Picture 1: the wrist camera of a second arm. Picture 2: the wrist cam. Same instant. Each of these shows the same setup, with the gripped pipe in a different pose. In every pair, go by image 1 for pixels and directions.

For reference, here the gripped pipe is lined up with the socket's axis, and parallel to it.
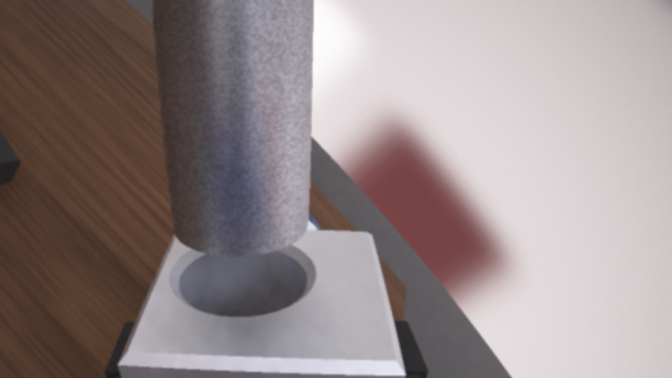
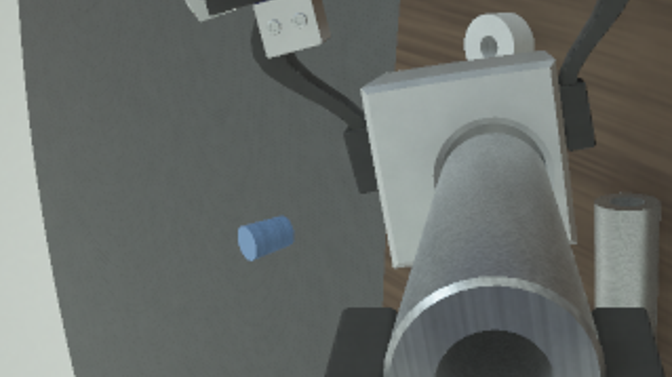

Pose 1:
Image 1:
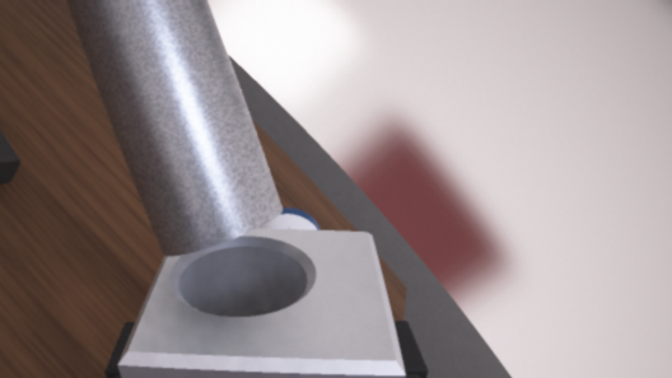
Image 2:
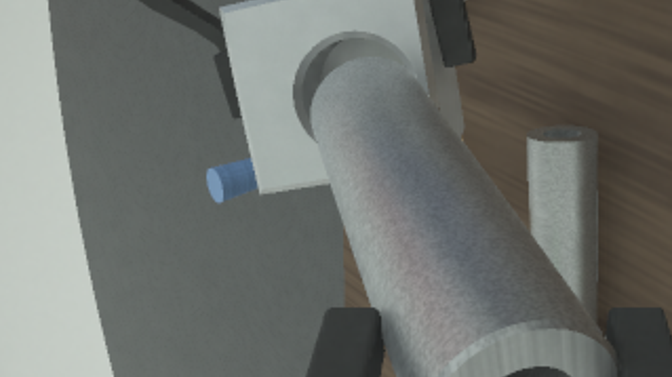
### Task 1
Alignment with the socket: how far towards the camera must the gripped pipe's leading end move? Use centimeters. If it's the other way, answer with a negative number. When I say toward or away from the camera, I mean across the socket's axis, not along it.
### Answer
0.43
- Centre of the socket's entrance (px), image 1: (242, 271)
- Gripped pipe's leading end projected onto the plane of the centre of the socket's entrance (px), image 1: (224, 262)

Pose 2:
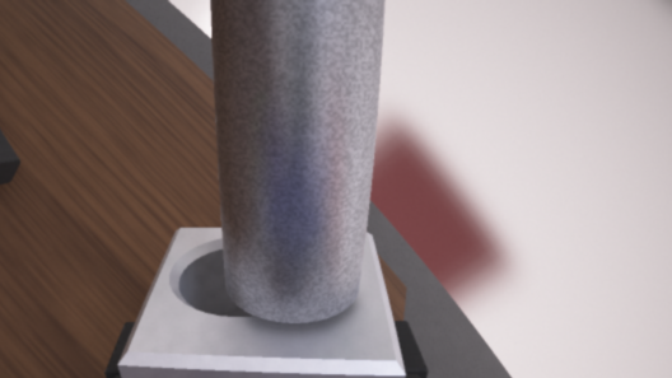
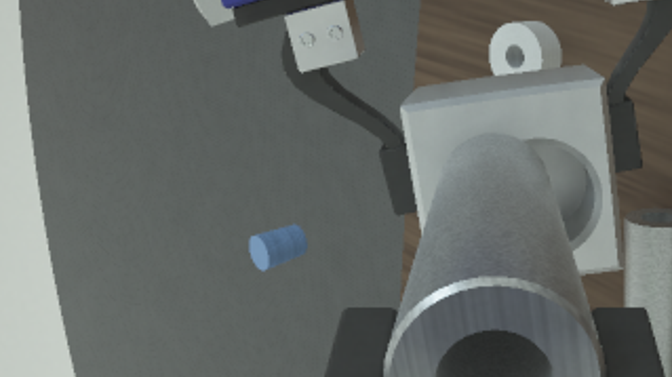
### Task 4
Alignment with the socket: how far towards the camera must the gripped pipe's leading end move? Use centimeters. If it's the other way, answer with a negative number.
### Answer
-0.64
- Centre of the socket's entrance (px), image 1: (242, 271)
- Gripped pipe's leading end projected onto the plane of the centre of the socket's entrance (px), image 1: (292, 286)

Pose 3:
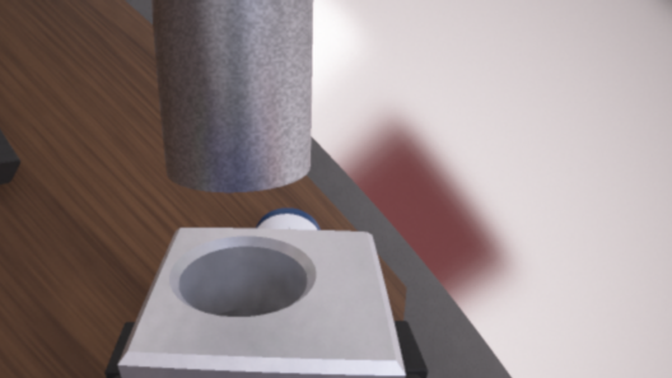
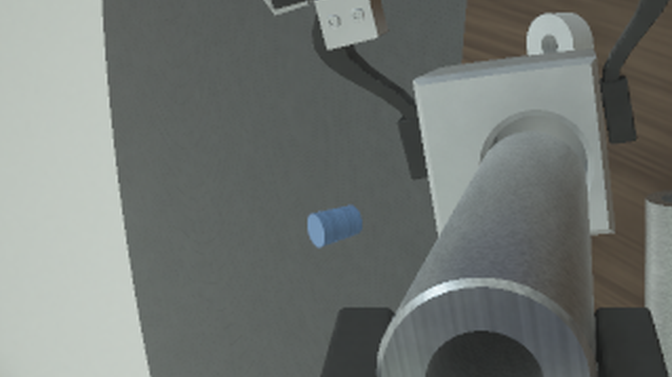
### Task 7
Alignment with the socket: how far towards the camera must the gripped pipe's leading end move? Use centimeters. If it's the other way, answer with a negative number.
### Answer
0.00
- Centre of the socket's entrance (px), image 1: (242, 271)
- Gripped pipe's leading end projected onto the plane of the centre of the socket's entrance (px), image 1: (242, 271)

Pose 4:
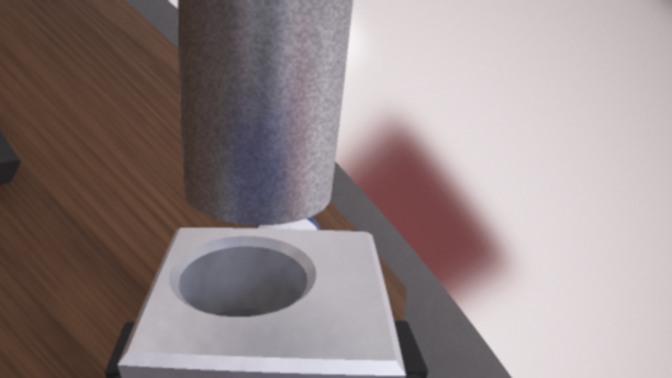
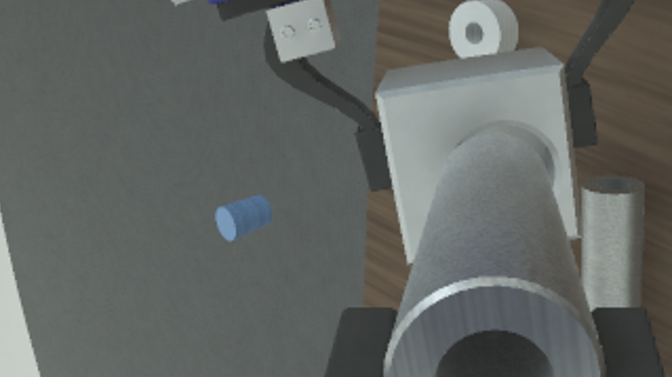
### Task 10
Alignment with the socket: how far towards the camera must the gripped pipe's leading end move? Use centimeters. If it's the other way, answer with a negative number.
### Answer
-0.43
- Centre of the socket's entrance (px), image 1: (242, 271)
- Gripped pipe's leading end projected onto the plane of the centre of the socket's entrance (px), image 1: (259, 281)

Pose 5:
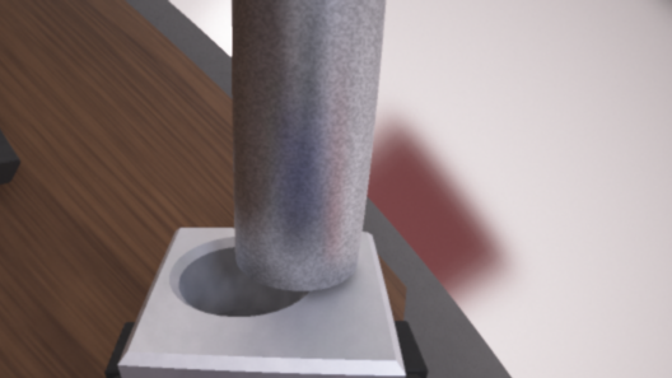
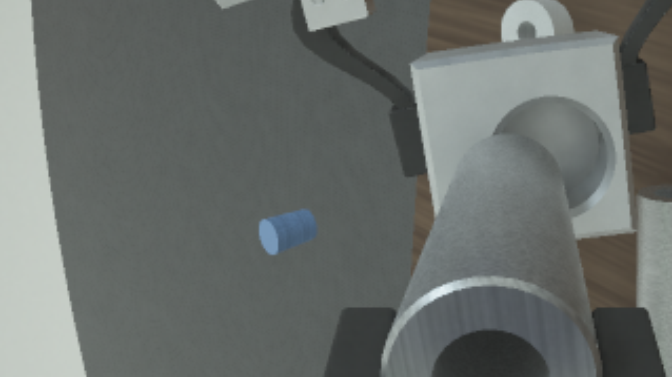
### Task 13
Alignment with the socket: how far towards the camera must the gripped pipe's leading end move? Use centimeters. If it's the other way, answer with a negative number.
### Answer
0.51
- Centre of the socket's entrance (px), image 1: (242, 271)
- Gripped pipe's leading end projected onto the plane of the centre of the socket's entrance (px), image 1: (296, 259)
